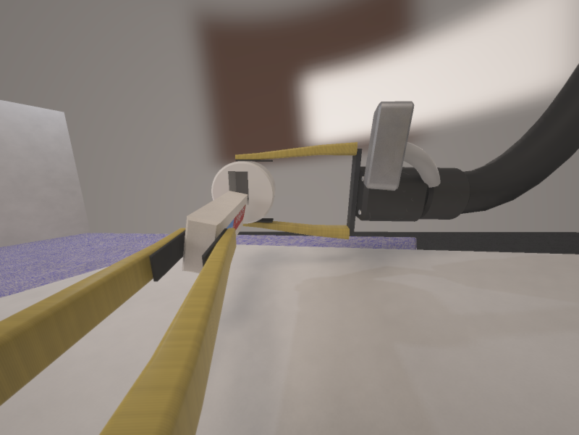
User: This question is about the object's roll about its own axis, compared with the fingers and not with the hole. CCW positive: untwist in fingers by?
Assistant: +11.5°
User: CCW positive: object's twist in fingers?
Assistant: -11.5°
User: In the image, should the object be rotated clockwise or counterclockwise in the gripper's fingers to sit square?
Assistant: counterclockwise
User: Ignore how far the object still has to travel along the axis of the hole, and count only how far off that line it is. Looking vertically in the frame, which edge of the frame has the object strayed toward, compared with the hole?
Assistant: The bottom edge
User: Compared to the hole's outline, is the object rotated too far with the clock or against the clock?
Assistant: with
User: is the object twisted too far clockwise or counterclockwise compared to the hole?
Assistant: clockwise
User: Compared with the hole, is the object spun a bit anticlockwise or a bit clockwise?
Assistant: clockwise
